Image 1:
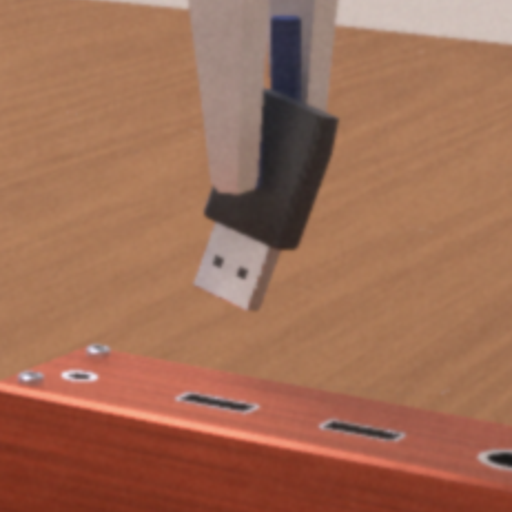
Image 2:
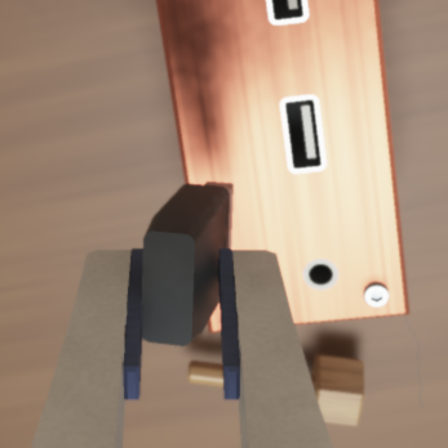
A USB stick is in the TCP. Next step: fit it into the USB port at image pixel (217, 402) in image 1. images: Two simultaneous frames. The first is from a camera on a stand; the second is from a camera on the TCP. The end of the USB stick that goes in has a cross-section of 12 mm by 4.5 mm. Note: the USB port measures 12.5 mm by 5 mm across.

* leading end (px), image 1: [226, 298]
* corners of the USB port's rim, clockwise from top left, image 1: [177, 399], [190, 393], [256, 406], [244, 412]
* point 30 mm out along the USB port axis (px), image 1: [231, 228]
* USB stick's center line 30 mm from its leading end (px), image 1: [284, 133]
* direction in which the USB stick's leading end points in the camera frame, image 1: [-0.31, 0.89, 0.35]
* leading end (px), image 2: [218, 218]
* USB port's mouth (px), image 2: [303, 134]
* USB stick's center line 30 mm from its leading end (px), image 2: [176, 275]
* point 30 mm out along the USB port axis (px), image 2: [310, 216]
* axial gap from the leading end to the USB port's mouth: 14.5 mm
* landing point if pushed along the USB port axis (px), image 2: [221, 179]
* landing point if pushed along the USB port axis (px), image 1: [219, 379]
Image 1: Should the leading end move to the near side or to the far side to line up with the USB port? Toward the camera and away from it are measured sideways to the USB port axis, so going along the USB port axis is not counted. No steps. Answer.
near side
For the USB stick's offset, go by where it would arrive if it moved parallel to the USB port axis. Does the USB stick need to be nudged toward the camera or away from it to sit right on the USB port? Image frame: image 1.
Toward it
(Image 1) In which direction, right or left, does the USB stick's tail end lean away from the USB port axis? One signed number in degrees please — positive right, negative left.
+15
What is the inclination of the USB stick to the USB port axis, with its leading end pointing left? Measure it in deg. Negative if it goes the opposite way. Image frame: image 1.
+15
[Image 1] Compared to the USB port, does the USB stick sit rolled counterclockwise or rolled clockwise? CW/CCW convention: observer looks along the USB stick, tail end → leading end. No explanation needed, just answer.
clockwise
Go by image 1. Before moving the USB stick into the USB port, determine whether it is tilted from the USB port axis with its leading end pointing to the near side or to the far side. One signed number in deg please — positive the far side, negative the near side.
-2
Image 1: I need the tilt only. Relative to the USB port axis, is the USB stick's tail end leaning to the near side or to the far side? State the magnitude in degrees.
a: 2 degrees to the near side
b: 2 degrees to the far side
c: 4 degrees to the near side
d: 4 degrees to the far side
b
